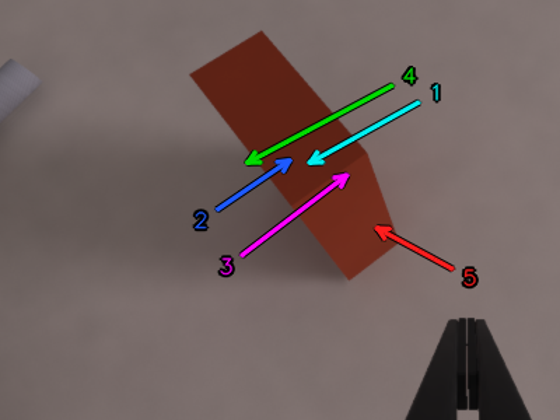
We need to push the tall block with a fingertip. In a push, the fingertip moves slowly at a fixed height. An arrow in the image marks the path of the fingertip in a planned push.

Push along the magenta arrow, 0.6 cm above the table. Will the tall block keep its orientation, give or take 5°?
No
